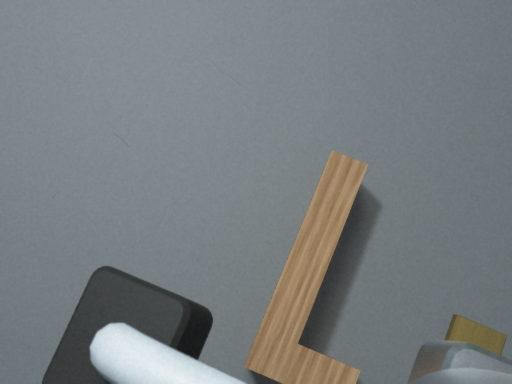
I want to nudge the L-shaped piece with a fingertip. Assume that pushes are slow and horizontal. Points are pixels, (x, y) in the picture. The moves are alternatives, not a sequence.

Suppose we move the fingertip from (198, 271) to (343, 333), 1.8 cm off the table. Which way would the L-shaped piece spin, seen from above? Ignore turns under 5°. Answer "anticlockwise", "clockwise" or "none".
anticlockwise

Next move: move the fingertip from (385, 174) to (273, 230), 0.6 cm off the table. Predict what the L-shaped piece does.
It slides, and turns counterclockwise by about 30° (seen from above).

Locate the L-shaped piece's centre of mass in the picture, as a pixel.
(308, 288)

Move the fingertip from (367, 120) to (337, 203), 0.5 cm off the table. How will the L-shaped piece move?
It slides along with almost no turn.

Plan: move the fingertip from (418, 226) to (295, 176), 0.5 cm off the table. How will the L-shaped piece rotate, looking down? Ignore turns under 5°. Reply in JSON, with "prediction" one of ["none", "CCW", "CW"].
{"prediction": "CCW"}

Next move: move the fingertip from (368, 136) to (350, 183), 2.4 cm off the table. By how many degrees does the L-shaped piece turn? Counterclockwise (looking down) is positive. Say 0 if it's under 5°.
0

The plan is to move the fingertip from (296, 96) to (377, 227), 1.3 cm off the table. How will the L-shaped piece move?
It slides, and turns clockwise by about 25° (seen from above).

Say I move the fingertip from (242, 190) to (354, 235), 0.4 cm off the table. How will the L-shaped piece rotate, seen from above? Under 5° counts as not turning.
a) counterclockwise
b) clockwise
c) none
b

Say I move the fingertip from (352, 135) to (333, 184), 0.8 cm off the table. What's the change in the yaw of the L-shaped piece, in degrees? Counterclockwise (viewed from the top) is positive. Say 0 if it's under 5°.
0
